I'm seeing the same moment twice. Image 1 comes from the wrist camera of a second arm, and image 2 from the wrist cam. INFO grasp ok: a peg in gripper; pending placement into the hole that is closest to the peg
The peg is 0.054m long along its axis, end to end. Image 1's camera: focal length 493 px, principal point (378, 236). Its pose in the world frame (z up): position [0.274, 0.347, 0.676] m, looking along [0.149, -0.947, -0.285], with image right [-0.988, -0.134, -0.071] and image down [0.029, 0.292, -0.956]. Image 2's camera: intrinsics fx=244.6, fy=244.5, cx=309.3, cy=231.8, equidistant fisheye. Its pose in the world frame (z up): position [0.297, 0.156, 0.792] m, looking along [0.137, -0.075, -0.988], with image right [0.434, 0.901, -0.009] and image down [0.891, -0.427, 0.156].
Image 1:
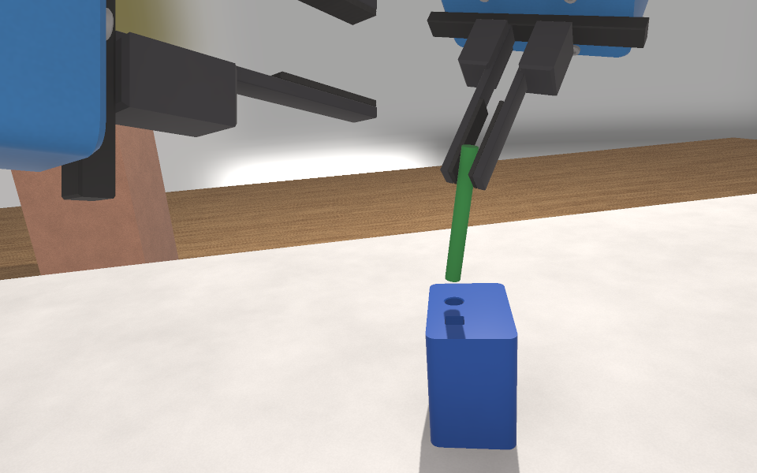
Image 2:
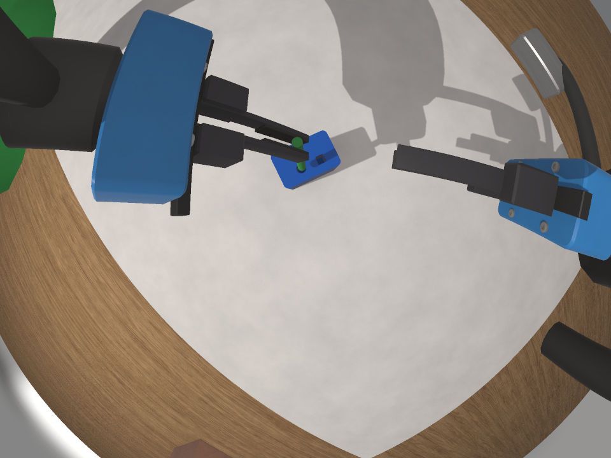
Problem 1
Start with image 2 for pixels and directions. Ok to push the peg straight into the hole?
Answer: Not yet. Tilt the peg's top 9° toward the bottom of the picture, pivoting on its tip. Shift the peg 0.8 mm left. Then push it straight in.
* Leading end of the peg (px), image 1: (452, 278)
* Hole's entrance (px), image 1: (454, 301)
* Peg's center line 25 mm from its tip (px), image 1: (460, 220)
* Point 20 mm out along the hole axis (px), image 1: (452, 255)
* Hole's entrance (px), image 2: (301, 168)
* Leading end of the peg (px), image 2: (301, 166)
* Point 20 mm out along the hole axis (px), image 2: (300, 165)
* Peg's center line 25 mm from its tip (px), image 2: (300, 157)
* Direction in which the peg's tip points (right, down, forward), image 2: [0.02, 0.00, 1.00]
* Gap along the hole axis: 10.3 mm
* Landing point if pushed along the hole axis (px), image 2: (302, 168)
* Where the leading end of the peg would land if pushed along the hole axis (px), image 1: (453, 301)
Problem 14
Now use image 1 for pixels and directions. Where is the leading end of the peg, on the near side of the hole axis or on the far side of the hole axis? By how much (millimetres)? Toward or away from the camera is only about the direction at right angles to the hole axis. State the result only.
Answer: 0.7 mm to the near side
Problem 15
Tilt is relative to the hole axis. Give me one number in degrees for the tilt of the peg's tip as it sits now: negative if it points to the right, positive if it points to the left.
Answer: +8°
